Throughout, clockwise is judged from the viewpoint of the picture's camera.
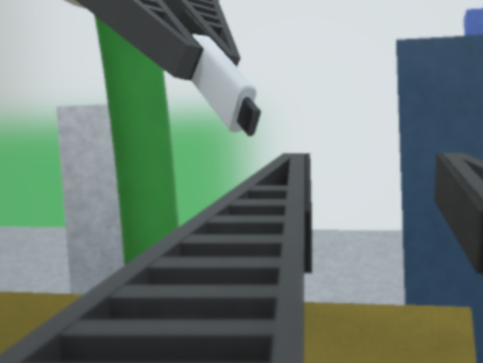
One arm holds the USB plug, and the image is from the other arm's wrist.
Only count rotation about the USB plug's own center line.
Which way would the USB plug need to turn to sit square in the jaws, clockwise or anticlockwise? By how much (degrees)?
8° clockwise

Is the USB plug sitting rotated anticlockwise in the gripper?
Yes
